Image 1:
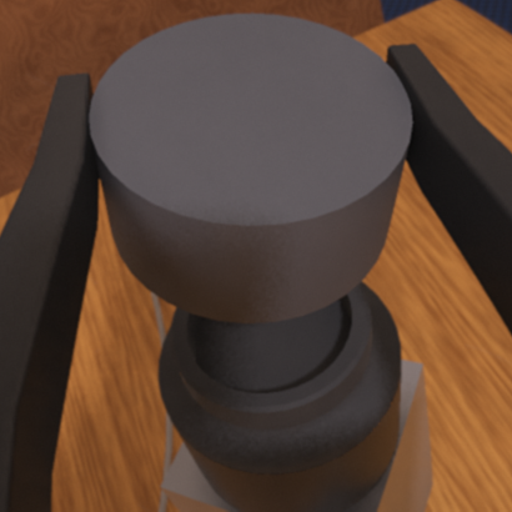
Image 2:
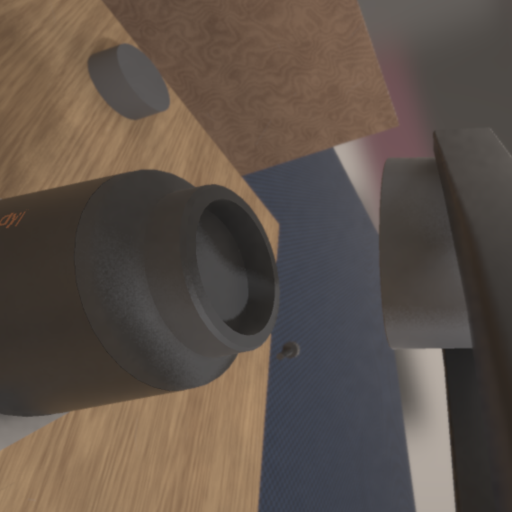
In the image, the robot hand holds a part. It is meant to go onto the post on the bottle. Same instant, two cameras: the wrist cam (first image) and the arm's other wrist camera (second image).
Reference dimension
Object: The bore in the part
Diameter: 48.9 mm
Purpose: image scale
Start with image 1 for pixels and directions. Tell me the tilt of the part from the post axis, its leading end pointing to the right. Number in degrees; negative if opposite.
-10
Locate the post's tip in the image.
(268, 319)
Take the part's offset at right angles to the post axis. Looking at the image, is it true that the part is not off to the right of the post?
No
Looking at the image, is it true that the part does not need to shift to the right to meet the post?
Yes
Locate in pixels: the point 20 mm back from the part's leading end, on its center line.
(250, 122)
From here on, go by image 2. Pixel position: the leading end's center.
(391, 254)
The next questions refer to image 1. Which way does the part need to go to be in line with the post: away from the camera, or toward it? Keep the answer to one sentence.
It needs to go away from the camera.
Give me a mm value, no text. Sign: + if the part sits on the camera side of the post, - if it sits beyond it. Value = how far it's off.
5
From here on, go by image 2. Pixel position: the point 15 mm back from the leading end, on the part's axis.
(446, 253)
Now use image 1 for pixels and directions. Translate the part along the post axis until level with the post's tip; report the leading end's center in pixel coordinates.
(281, 334)
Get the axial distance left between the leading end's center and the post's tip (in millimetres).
44 mm
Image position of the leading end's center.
(249, 204)
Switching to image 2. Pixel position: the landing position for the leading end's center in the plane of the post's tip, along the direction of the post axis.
(240, 284)
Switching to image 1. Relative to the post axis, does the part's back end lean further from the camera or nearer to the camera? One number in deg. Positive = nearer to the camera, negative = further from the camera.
+5
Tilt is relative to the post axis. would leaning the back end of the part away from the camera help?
yes
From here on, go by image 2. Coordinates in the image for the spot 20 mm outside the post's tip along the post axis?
(308, 253)
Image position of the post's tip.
(241, 267)
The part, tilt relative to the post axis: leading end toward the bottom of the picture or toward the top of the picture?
up
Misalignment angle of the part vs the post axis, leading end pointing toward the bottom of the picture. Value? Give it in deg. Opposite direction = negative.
-10
